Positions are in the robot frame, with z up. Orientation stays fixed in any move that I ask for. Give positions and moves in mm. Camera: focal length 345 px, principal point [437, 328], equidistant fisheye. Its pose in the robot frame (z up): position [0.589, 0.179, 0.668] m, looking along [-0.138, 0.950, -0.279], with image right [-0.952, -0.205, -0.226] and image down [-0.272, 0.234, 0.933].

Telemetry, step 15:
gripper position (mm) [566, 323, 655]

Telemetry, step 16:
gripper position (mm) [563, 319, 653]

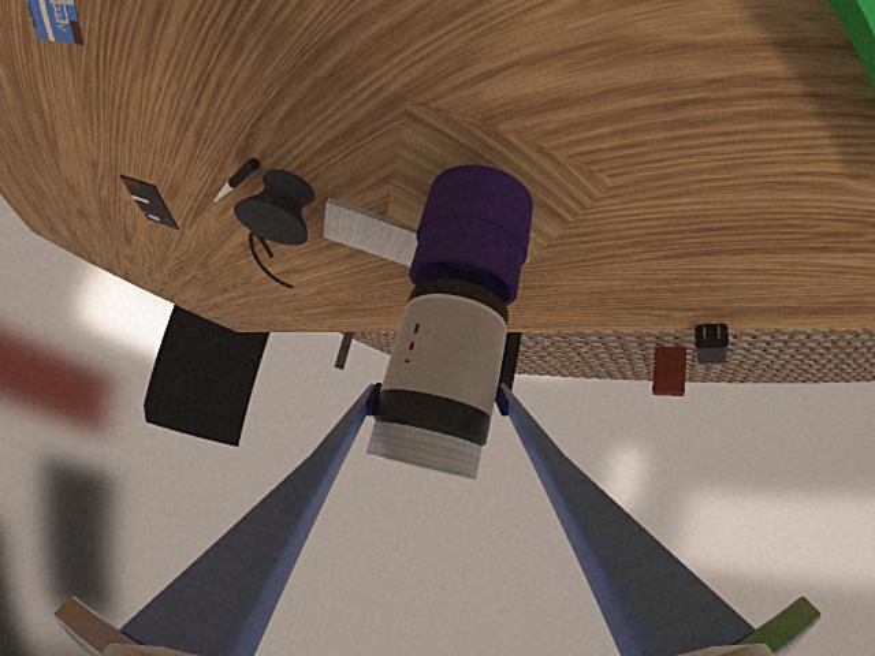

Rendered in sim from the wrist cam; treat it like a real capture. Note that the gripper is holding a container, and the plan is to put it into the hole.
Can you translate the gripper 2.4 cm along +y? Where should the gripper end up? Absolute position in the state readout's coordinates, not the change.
[563, 343, 653]
